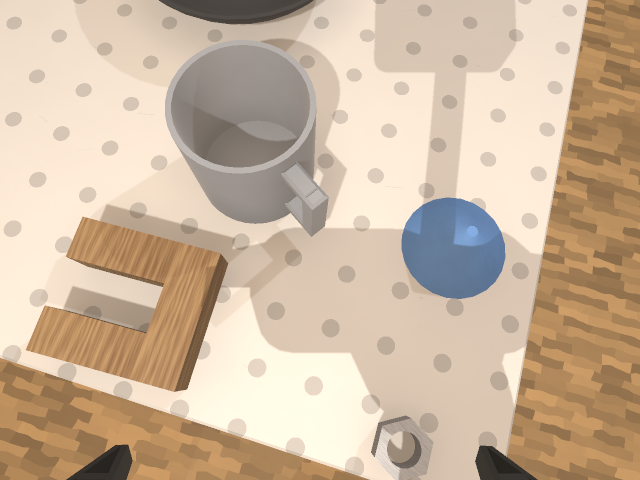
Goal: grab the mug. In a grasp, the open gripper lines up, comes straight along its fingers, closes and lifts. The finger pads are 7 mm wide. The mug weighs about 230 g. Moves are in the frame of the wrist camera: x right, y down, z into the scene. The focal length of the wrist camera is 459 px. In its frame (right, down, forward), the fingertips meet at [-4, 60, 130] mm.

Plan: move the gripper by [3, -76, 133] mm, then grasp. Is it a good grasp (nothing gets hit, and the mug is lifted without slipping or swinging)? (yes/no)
no

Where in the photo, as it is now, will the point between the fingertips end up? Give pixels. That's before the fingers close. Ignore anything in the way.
[318, 212]

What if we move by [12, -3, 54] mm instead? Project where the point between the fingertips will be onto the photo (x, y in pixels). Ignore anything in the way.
[338, 382]

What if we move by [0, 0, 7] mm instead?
[306, 441]

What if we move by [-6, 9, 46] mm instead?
[292, 419]

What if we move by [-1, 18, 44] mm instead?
[306, 446]

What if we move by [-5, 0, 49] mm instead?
[297, 394]

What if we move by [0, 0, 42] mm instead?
[309, 401]
